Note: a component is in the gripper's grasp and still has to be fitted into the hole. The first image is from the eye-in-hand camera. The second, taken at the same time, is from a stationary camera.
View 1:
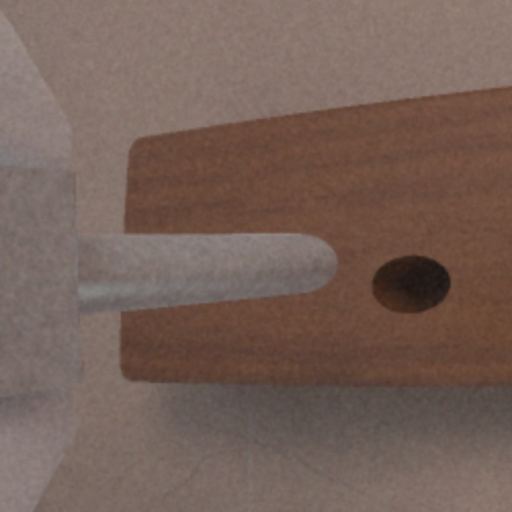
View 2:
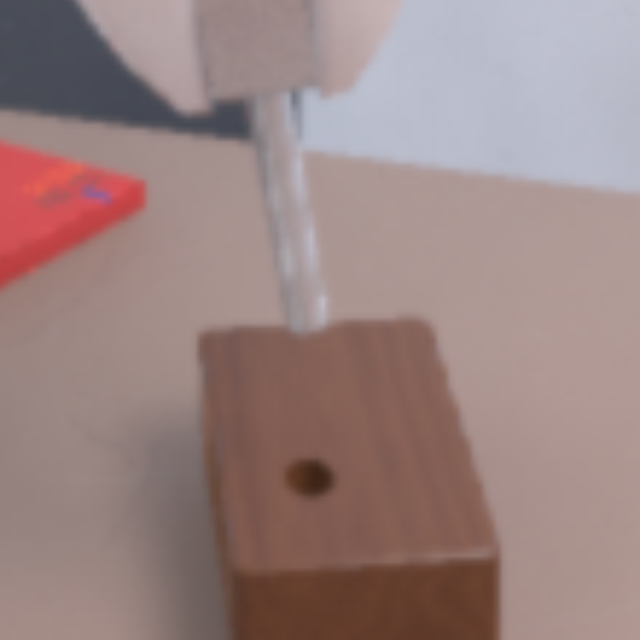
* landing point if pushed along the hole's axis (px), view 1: (407, 284)
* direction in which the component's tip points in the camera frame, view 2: [0.11, 0.86, 0.50]
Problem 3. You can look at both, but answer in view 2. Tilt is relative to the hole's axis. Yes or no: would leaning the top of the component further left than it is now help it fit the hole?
no
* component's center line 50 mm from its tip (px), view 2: (254, 21)
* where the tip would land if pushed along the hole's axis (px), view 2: (309, 476)
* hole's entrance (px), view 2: (309, 477)
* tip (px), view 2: (306, 320)
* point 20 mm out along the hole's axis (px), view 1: (338, 270)
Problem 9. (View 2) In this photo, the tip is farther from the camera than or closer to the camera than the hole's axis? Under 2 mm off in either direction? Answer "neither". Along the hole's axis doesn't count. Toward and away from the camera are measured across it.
neither
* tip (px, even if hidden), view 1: (299, 263)
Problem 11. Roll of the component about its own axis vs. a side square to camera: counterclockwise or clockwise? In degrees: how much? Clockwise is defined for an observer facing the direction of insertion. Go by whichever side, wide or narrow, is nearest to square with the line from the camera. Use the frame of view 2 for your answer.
Unclear from this view: somewhere between 7.0° clockwise and 32.0° counterclockwise. A closer look or another angle would help.
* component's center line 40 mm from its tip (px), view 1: (30, 277)
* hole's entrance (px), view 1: (410, 284)
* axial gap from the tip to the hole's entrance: 28.3 mm
